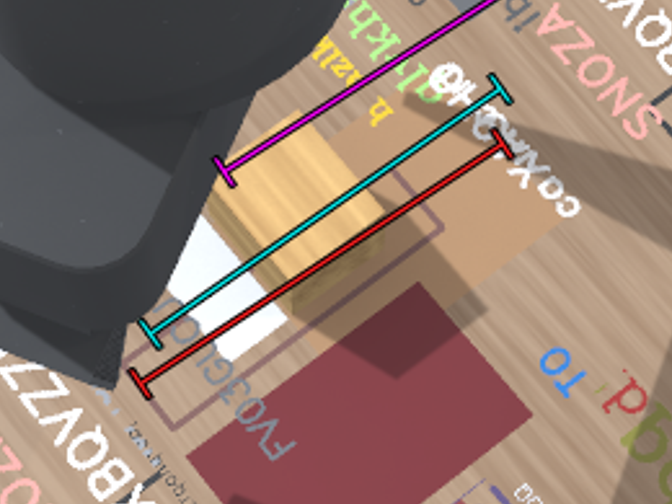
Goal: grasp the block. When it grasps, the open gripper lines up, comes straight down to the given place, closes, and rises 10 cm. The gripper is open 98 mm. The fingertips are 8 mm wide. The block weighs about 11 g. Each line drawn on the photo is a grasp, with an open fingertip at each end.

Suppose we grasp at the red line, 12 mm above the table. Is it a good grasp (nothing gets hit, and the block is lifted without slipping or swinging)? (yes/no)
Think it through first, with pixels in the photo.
Open fingertips: (140, 383) and (502, 144)
Way in: clear.
The fingers overlap it by 10 mm from their tips.
Width at the pads: 26 mm
Once gripped, the pads press on it head-on.
Weight: about 11 g
Center of mass: (295, 212), 14 mm horizontally from the middle of where it's gripped
The pads can hold that.
Answer: yes
